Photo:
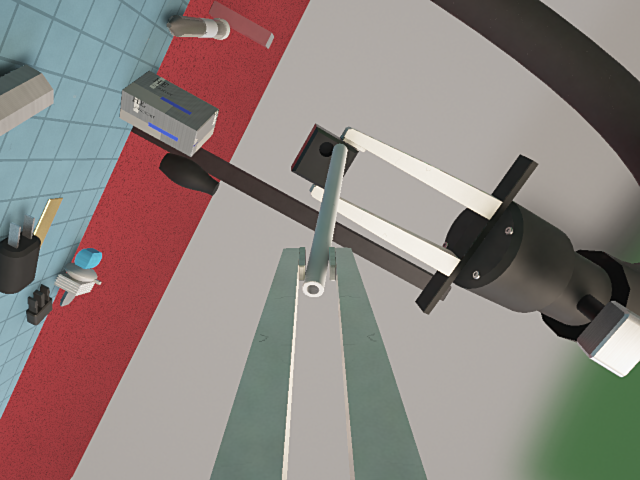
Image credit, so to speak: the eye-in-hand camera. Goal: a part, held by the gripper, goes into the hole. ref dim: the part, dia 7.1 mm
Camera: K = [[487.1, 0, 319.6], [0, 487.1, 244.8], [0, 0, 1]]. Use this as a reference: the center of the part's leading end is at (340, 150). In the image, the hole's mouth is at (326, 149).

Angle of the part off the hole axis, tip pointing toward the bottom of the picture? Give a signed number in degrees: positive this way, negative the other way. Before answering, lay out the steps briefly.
Tip at (340, 150)
50 mm back along its center line: (329, 203)
If it were straight, that would be at (351, 171)
The difference has a component of 32.6 px toward the bottom of the picture
At about 2.37 px/mm, that's 32.6 / 2.37 = 13.8 mm
Its back end leans asin(13.8 / 50) = 16° that way, so its tip points toward the top of the picture
So: -16

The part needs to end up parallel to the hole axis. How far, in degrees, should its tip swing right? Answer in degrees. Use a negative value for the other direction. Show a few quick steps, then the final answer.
Tip at (340, 150)
50 mm back along its center line: (329, 203)
If it were straight, that would be at (351, 171)
The difference has a component of 20.9 px left
At about 2.41 px/mm, that's 20.9 / 2.41 = 8.7 mm
Its back end leans asin(8.7 / 50) = 10° that way, so its tip points right
So: -10

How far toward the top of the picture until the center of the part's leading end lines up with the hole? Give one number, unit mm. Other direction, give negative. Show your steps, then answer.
Tip at (340, 150), hole at (326, 149)
Gap along the axis ≈ 14.4 mm
Pushed straight in, it lands at (337, 145)
Its miss has a component of 3.8 px toward the top of the picture
Scale that way ≈ 1.9 px/mm
Offset = 3.8 / 1.9 = 2.0 mm
So: -2.0

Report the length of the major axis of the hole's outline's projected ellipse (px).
15

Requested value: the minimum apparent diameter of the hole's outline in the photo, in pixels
15

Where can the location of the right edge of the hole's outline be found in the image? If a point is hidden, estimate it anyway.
(334, 149)

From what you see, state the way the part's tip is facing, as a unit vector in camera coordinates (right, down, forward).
[0.12, -0.60, 0.79]
